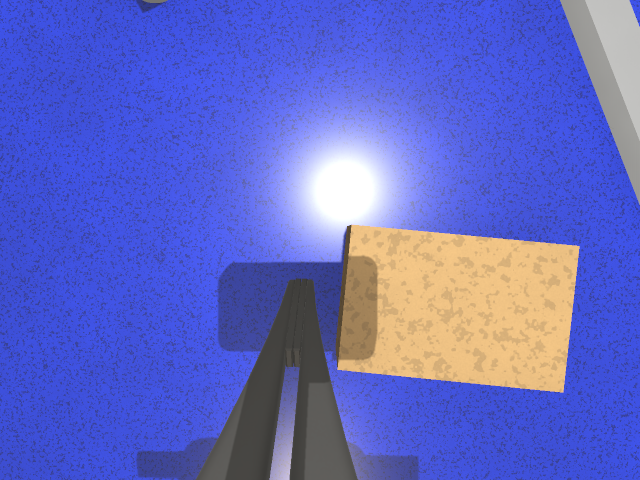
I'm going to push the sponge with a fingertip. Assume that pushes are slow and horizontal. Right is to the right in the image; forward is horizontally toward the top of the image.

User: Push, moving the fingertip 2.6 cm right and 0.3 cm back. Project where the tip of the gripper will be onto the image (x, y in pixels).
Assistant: [361, 293]

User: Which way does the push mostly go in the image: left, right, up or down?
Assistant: right

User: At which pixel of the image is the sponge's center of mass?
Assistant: [445, 301]

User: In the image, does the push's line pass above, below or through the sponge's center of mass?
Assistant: Through it

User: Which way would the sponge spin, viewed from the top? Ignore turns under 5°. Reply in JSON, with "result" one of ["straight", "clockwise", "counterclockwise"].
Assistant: {"result": "straight"}

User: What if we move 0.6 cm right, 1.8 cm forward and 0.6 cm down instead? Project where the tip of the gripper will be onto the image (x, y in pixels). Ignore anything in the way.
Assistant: [315, 244]

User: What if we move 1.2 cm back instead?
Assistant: [301, 313]

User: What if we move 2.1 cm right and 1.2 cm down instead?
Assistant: [348, 281]

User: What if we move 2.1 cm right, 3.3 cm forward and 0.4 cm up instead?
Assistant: [350, 208]
